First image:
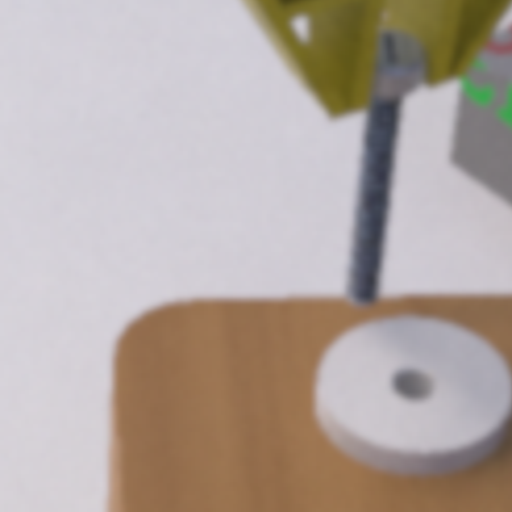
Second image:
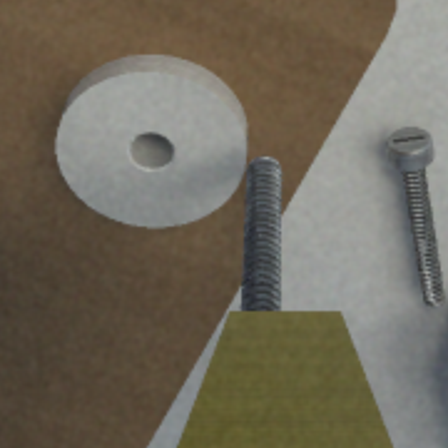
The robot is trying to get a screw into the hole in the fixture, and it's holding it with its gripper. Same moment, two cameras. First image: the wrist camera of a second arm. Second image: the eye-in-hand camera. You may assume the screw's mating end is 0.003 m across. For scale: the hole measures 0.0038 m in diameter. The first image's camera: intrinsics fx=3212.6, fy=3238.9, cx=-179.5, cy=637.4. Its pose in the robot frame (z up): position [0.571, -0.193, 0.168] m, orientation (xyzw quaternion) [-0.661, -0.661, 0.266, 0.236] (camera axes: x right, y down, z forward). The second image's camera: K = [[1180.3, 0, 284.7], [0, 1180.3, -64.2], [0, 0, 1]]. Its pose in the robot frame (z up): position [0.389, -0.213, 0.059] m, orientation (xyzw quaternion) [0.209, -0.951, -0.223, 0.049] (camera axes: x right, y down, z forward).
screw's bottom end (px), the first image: (362, 296)
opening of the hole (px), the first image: (415, 383)
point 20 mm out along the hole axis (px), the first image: (440, 202)
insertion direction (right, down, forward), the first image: [0.04, 0.66, 0.75]
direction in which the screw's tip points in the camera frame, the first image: [0.04, 0.66, 0.75]
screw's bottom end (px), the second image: (264, 168)
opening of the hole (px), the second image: (151, 152)
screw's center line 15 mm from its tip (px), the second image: (261, 296)
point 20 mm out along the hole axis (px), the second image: (122, 325)
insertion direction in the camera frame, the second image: [0.00, -0.44, 0.90]
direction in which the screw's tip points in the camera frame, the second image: [0.00, -0.44, 0.90]
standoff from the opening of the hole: 1.9 mm
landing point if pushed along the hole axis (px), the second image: (264, 155)
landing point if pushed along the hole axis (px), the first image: (360, 312)
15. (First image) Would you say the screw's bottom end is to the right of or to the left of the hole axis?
left
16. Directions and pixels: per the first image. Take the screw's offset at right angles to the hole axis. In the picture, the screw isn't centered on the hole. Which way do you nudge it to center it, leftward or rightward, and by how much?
Rightward, 5.4 mm
